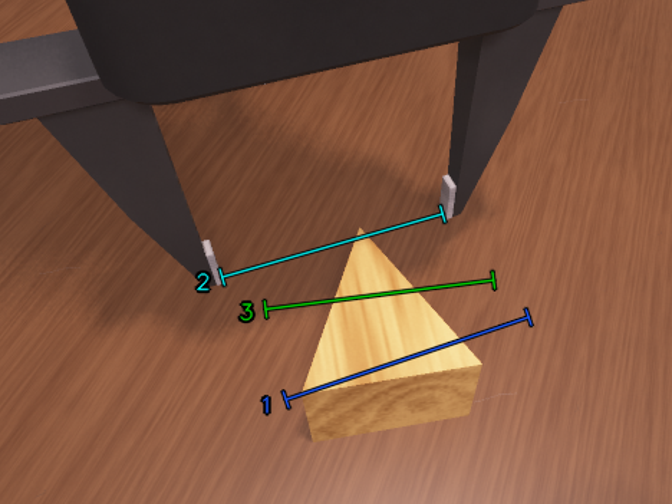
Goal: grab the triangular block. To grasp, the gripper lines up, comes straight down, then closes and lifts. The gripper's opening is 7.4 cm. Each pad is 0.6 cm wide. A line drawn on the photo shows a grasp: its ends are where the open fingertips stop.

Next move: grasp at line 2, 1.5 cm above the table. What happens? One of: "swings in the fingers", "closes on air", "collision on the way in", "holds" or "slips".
closes on air
